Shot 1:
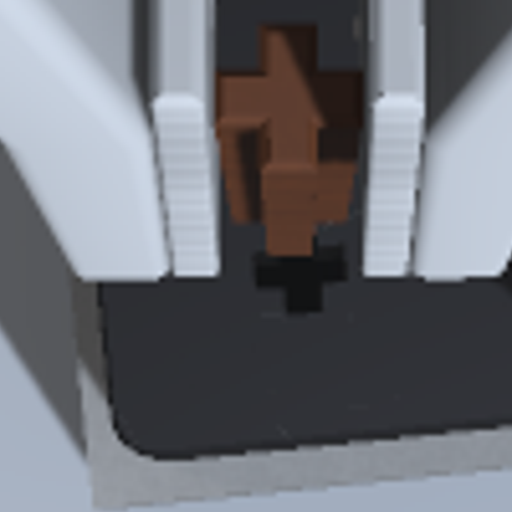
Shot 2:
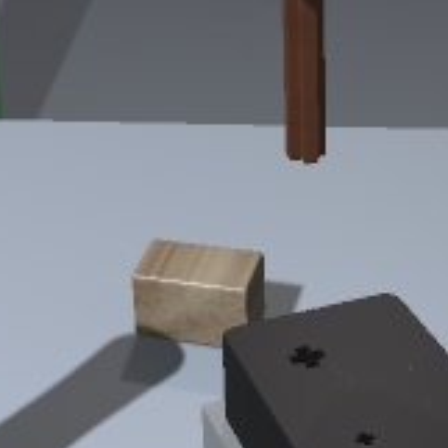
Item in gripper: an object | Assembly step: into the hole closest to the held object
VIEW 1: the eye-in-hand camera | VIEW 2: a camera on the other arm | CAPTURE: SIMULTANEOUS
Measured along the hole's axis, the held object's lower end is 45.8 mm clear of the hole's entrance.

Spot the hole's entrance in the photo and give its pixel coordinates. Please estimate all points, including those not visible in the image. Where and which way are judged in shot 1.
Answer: (300, 267)
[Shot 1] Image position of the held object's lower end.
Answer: (289, 201)
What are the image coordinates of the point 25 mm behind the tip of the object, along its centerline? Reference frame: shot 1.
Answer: (288, 158)
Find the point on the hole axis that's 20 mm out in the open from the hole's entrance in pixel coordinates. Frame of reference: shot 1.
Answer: (300, 245)
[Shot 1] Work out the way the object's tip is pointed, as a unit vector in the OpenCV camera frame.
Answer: [-0.10, 0.01, 0.99]
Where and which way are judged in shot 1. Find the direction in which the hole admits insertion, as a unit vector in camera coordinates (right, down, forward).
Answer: [-0.10, 0.01, 0.99]
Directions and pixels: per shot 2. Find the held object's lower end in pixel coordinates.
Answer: (305, 156)
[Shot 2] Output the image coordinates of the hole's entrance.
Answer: (307, 356)
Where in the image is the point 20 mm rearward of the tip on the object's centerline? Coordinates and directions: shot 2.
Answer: (304, 62)
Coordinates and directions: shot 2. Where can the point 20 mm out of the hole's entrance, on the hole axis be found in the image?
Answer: (305, 273)
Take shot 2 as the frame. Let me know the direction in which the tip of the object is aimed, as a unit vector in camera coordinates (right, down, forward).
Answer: [0.06, 0.93, 0.36]
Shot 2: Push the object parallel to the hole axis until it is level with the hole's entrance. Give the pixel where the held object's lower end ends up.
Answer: (309, 354)
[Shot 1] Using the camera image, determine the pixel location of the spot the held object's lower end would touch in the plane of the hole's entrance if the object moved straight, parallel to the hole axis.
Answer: (290, 258)
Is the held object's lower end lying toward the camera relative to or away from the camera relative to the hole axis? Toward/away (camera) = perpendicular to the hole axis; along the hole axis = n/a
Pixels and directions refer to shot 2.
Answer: Away
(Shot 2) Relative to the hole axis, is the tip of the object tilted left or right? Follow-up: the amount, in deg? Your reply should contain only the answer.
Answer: 0.0°
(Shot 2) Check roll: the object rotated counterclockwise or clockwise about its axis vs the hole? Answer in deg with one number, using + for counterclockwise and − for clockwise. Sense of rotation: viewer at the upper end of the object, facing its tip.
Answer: -5.2
